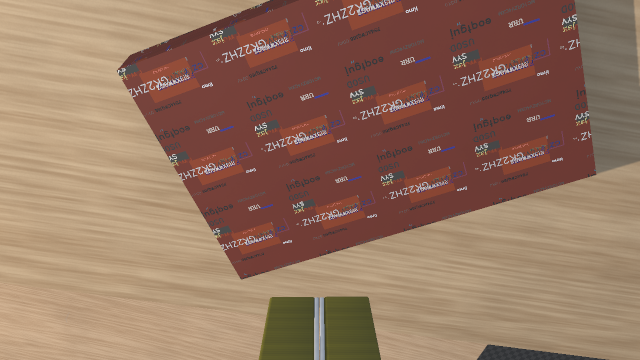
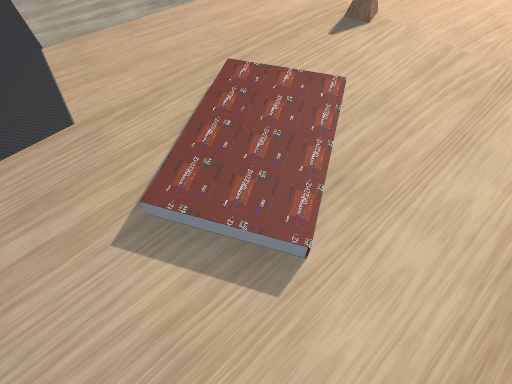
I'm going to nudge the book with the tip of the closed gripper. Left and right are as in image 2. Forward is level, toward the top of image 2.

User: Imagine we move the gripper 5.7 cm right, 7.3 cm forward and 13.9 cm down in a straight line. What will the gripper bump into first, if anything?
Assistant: Nothing
